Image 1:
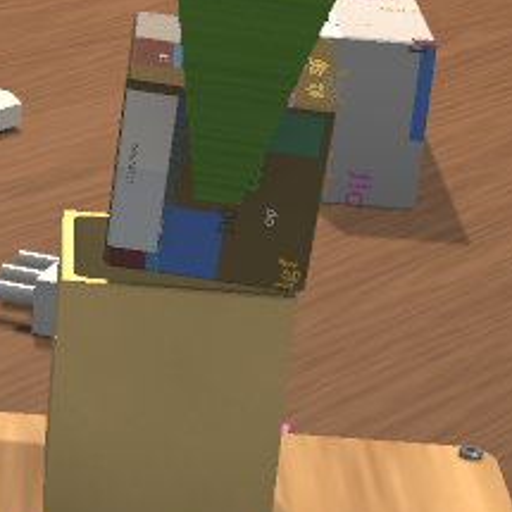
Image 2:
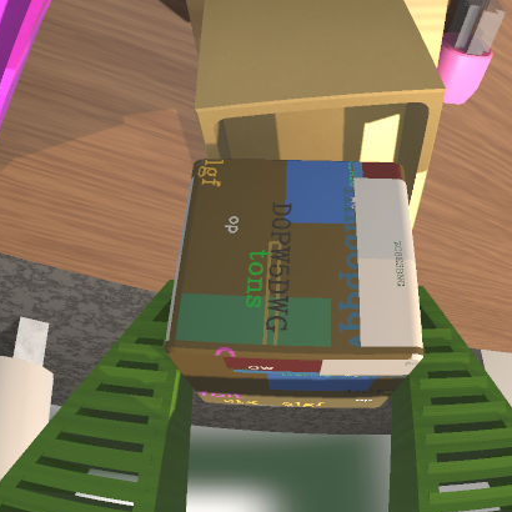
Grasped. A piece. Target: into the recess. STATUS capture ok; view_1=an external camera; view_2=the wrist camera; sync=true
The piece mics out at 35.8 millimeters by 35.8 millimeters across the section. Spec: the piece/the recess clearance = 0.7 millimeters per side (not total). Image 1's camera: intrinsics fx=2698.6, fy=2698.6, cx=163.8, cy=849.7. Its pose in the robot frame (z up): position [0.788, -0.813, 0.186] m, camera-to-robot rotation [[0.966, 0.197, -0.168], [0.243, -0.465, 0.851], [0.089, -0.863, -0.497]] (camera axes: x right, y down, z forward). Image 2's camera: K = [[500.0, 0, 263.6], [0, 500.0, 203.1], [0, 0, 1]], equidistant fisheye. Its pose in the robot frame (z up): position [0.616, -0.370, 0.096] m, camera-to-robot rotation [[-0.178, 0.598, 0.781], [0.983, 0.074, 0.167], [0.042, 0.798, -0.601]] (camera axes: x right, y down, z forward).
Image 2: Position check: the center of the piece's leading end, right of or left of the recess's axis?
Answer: Left
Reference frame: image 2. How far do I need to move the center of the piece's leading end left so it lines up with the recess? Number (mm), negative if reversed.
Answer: -6
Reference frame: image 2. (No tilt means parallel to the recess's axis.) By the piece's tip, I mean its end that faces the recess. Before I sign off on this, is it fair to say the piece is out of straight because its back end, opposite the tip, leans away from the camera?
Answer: Yes
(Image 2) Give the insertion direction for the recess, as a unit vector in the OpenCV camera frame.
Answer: [-0.04, -0.80, 0.60]
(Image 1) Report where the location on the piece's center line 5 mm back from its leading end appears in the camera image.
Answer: (209, 213)
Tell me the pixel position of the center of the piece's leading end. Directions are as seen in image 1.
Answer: (205, 239)
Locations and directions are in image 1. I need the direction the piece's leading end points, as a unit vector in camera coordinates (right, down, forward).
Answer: [-0.13, 0.80, 0.58]
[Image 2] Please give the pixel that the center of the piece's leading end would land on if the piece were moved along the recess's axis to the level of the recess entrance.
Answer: (295, 197)
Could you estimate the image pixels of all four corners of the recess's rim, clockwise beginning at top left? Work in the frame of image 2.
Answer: (211, 119), (431, 101), (404, 225), (240, 240)
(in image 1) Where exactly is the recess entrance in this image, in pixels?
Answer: (175, 252)
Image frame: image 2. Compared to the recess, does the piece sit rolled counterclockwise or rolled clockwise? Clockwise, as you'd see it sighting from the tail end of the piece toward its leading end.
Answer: Clockwise
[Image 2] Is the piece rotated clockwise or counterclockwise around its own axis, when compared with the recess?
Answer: Clockwise
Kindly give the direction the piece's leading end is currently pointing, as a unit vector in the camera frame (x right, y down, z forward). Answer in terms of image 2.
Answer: [0.06, -0.83, 0.56]
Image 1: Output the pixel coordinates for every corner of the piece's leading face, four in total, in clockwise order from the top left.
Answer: (114, 189), (300, 216), (301, 293), (105, 265)
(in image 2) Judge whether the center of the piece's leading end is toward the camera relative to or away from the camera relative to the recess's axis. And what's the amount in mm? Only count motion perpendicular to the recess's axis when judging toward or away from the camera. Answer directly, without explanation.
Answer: Away, 4 mm
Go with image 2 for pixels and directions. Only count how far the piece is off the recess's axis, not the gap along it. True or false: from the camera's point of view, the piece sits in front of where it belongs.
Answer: False
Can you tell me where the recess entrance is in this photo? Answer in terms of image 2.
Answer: (323, 180)
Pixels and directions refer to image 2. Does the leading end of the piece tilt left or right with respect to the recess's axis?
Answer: Right
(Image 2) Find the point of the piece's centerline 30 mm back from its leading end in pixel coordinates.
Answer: (293, 367)
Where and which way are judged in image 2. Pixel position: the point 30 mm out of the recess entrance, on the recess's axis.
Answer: (343, 325)
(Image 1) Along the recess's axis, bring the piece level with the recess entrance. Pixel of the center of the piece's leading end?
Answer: (203, 264)
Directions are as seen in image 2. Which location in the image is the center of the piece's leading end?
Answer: (297, 216)
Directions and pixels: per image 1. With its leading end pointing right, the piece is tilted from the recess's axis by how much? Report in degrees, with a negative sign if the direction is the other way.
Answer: -3
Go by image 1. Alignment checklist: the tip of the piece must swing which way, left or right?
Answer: right
